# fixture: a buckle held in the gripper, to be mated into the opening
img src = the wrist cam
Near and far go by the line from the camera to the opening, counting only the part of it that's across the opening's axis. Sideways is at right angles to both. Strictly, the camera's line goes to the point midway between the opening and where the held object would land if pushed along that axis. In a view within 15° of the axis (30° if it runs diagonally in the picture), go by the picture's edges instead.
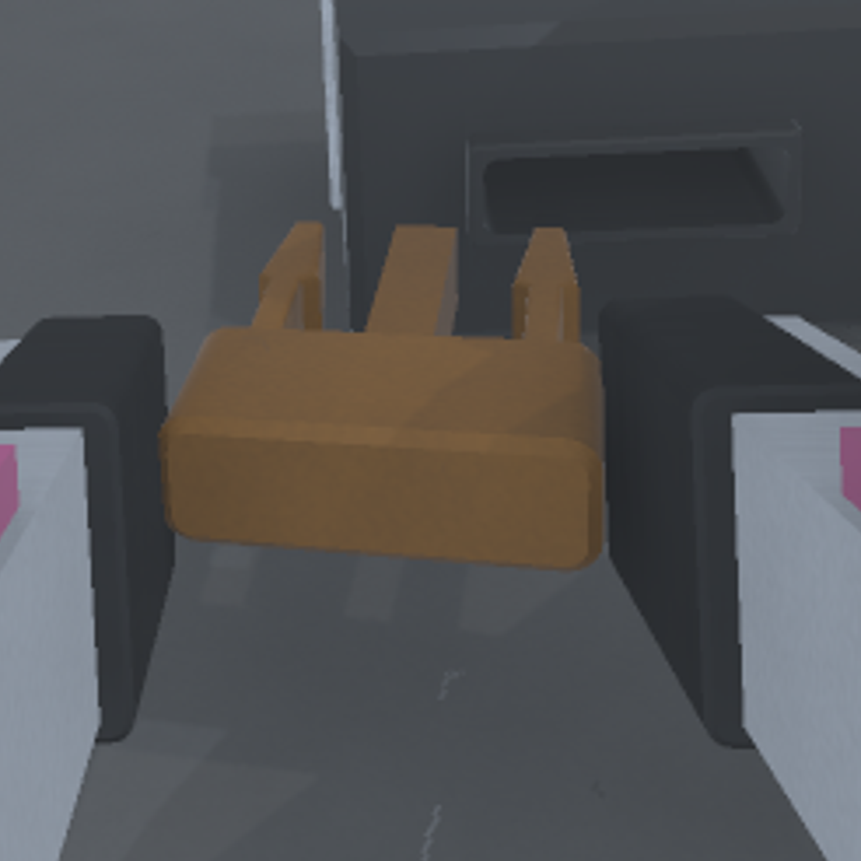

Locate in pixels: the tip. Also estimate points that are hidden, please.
(427, 261)

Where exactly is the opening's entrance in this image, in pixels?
(633, 191)

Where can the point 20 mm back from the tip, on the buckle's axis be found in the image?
(406, 348)

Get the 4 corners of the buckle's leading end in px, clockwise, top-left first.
(294, 221), (565, 227), (564, 303), (297, 293)

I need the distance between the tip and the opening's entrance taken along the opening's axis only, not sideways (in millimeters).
11.5

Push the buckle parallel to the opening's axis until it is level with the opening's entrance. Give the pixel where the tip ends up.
(418, 208)

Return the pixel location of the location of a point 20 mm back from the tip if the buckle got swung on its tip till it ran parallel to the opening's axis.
(445, 372)

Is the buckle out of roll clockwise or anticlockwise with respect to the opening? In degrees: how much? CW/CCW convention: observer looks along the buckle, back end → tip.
0 deg

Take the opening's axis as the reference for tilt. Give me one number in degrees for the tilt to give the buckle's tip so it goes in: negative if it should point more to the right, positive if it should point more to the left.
+7°

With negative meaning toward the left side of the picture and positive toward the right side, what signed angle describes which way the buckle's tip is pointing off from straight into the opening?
+7°

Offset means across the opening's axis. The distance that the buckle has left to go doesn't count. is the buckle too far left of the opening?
yes

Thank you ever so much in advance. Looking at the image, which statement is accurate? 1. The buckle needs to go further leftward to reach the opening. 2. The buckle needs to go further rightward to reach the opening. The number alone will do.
2

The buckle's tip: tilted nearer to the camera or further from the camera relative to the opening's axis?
further

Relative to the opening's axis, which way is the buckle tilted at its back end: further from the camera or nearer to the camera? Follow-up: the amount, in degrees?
9 deg nearer

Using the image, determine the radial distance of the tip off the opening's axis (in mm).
21.1
